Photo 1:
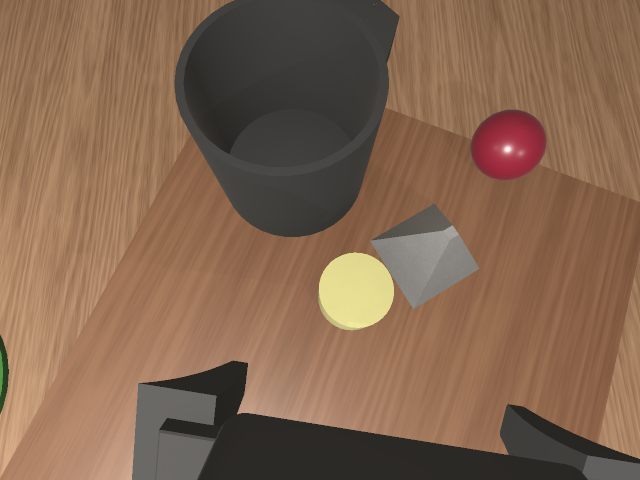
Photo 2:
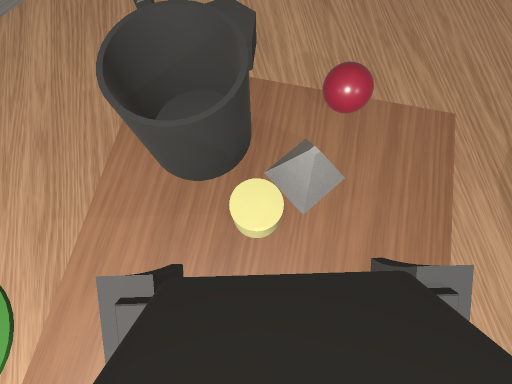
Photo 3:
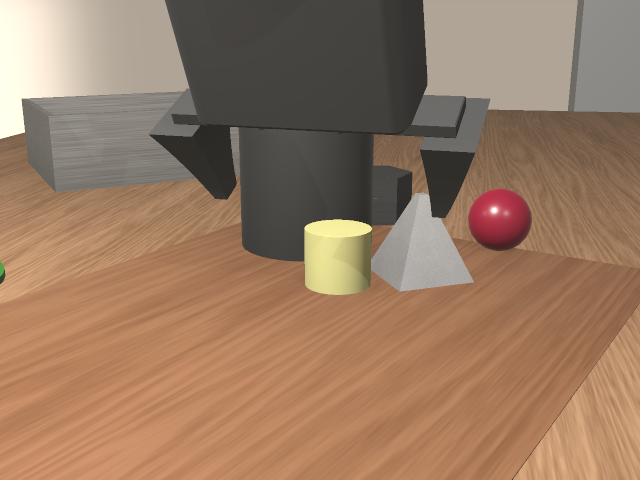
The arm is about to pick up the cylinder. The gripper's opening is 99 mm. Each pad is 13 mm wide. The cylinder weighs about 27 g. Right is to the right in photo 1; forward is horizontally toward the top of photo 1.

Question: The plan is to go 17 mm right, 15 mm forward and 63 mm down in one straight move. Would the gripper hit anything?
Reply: Yes.
